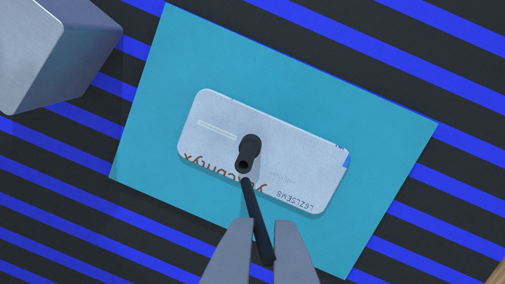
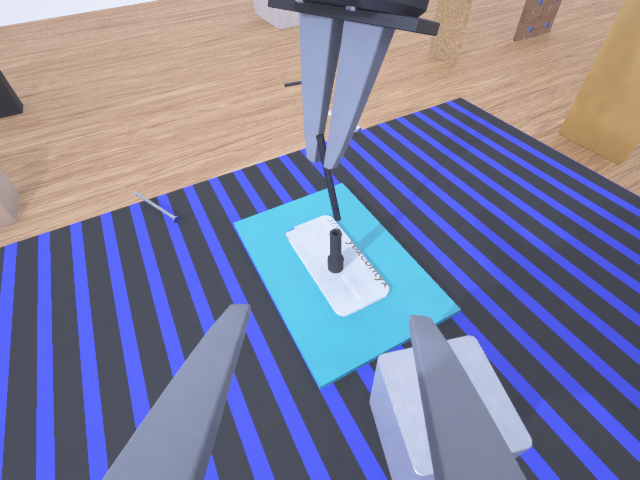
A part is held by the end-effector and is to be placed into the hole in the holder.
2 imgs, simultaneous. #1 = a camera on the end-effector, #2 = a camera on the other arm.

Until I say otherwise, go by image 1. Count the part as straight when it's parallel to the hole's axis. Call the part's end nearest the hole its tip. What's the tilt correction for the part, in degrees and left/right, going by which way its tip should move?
13° right

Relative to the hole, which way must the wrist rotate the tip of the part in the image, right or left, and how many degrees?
Right, 13 degrees

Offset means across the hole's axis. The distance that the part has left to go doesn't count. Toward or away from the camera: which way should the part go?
Toward the camera

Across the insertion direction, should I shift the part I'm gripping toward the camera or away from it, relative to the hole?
I should shift it toward the camera.

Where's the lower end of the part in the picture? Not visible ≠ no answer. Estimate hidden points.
[245, 181]

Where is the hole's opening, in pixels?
[243, 165]

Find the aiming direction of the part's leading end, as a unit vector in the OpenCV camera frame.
[-0.13, -0.28, 0.95]

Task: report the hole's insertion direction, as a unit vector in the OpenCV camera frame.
[0.10, -0.27, 0.96]

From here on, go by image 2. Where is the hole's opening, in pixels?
[335, 232]

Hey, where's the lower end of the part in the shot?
[337, 219]

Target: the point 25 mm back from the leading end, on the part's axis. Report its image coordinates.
[331, 190]

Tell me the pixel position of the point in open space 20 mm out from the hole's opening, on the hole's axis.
[335, 213]

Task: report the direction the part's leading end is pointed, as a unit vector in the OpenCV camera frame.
[0.20, 0.78, 0.59]

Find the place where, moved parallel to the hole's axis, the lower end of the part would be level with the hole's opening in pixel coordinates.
[337, 227]

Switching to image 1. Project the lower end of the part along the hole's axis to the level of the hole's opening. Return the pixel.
[247, 175]

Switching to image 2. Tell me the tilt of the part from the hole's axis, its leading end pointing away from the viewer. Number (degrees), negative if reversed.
-9

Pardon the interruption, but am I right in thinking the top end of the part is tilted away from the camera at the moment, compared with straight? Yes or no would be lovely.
Yes
